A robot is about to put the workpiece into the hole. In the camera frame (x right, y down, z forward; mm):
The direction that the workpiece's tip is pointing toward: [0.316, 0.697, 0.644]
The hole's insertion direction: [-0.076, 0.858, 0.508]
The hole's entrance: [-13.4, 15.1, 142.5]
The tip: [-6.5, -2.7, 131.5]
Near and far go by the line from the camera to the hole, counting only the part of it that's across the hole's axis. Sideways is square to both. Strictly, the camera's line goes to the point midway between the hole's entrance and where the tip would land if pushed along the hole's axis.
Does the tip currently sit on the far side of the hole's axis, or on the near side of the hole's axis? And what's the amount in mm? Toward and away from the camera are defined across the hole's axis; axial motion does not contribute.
Near side, 0.6 mm

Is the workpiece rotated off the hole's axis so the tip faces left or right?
Right

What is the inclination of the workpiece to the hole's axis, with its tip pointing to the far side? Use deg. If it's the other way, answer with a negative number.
12

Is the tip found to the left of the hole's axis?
No
